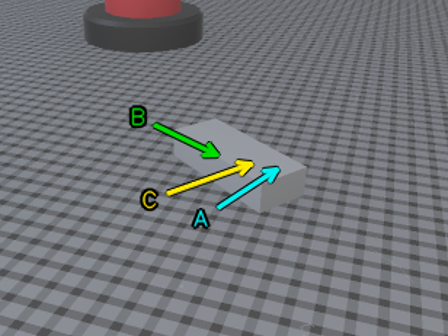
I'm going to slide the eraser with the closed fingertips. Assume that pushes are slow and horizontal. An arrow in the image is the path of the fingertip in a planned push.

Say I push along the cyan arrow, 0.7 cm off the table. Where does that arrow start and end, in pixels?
From [219, 207] to [276, 169]

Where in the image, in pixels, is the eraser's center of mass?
[235, 160]

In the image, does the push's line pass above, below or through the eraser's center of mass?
Below it

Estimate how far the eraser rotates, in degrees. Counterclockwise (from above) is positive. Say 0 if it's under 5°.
45
